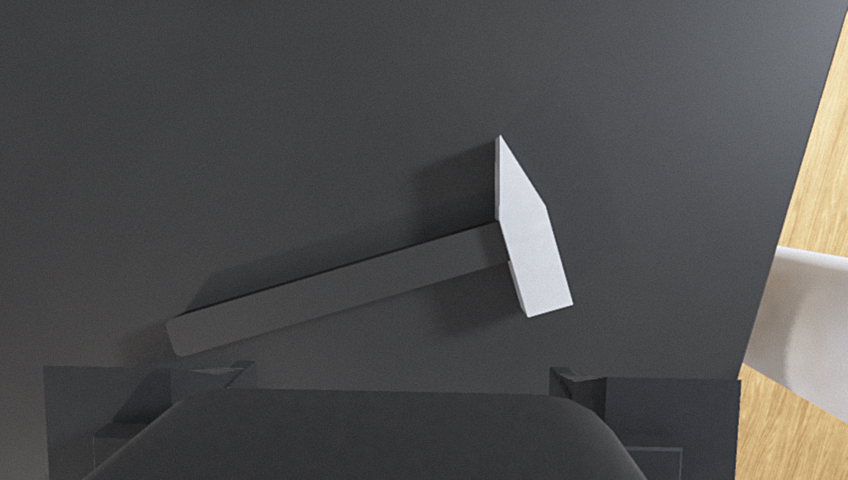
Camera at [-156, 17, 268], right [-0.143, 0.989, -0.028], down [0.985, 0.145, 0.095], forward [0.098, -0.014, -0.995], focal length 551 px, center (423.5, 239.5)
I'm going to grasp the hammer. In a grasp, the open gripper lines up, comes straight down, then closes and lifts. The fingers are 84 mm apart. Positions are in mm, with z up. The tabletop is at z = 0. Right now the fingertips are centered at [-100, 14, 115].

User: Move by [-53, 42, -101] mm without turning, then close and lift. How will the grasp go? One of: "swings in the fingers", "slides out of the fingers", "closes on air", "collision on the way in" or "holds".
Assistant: holds

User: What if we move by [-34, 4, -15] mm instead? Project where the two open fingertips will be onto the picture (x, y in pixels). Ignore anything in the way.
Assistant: [298, 256] and [570, 260]

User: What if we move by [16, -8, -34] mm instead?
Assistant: [261, 383] and [500, 388]

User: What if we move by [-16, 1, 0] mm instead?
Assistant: [266, 321] and [561, 326]

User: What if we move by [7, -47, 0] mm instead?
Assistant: [96, 373] and [383, 379]

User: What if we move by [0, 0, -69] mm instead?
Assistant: [312, 318] and [515, 322]

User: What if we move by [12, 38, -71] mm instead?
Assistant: [398, 359] and [600, 363]

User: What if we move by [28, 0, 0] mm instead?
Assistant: [246, 465] and [533, 472]
